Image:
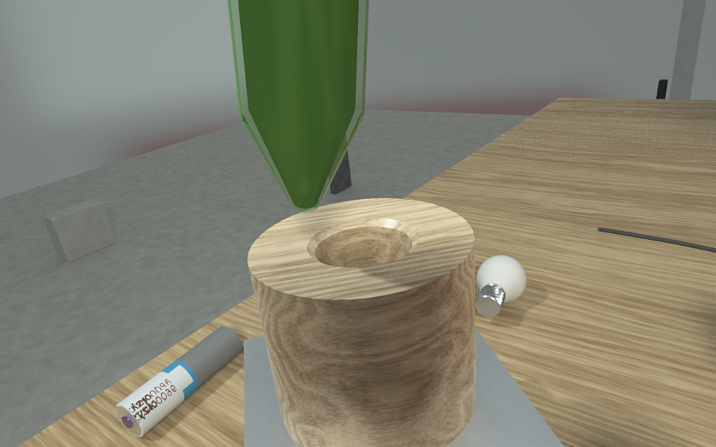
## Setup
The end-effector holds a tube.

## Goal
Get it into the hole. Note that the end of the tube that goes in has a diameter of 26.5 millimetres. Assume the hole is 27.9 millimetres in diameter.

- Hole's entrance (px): (362, 240)
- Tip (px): (305, 205)
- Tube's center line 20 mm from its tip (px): (303, 127)
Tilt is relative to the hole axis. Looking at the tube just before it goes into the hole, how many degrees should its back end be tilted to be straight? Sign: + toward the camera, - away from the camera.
-11°
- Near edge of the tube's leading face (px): (305, 212)
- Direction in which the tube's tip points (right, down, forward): [-0.03, 0.82, 0.58]
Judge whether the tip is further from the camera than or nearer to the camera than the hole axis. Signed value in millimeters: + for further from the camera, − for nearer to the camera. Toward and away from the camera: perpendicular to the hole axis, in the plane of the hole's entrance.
-15.2
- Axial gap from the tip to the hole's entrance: 18.6 mm
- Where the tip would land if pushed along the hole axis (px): (316, 272)
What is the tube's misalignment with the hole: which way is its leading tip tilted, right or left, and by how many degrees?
Left, 7 degrees
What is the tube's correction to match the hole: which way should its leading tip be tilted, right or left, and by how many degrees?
Right, 7 degrees
